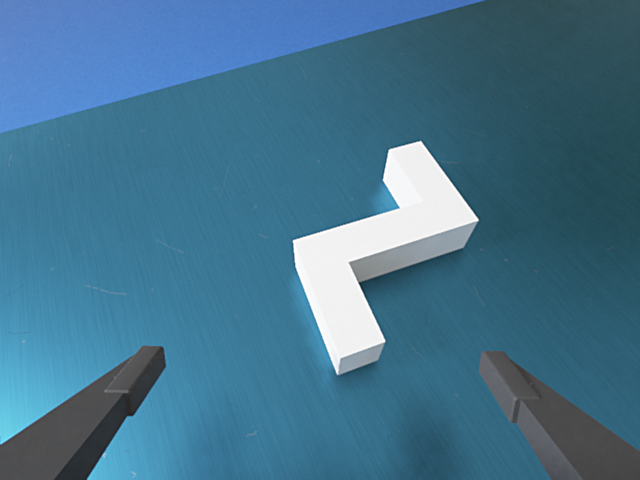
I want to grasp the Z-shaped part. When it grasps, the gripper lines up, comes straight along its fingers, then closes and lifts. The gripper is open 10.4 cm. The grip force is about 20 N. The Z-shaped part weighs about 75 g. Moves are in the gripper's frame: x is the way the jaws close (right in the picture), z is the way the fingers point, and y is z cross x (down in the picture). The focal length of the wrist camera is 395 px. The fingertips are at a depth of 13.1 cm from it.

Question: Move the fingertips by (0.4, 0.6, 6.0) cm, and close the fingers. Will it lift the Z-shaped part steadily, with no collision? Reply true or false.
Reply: true

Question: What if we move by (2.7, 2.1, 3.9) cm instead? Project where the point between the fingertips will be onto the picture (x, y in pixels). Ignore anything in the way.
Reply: (383, 350)

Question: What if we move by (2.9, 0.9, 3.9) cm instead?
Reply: (388, 326)

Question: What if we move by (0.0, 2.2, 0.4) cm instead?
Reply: (321, 407)

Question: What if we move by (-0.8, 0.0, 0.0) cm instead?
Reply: (298, 358)

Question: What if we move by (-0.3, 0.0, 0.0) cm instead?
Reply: (313, 359)

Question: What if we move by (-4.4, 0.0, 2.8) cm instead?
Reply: (211, 317)
